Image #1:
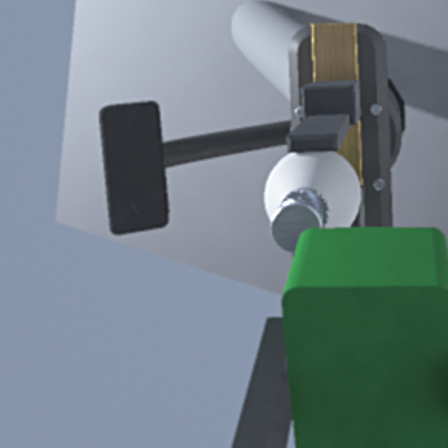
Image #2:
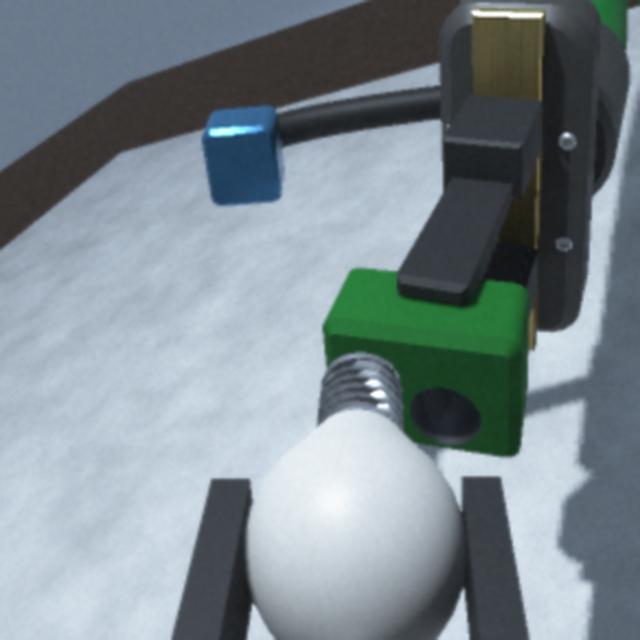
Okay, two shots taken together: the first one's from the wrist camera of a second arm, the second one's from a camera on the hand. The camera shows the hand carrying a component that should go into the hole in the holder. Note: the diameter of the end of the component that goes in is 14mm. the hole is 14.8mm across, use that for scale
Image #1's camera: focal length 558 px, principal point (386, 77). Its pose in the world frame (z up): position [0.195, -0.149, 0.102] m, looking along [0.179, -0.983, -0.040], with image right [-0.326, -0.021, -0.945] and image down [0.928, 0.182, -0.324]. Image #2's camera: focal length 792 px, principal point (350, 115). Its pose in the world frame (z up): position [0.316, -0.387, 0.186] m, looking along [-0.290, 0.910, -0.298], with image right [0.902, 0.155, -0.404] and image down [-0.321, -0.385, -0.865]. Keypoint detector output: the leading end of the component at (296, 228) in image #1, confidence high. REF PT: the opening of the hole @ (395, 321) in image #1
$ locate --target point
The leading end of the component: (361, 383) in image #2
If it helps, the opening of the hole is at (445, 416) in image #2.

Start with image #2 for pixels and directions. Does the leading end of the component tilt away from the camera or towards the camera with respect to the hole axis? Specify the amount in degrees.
Away, 5 degrees
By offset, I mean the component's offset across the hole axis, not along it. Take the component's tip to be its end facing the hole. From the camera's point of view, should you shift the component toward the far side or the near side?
The far side
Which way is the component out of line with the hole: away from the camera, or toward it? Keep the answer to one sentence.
It is out of line toward the camera.
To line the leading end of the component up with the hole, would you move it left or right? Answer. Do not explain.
Right
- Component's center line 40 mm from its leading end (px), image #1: (317, 187)
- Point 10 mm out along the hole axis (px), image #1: (395, 291)
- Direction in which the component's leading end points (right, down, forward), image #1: [-0.01, 0.06, -1.00]
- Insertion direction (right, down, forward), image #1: [-0.02, 0.30, -0.95]
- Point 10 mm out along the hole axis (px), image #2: (436, 454)
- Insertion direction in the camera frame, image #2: [0.28, -0.39, 0.88]
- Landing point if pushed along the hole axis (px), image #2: (390, 307)
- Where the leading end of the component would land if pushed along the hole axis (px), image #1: (278, 283)
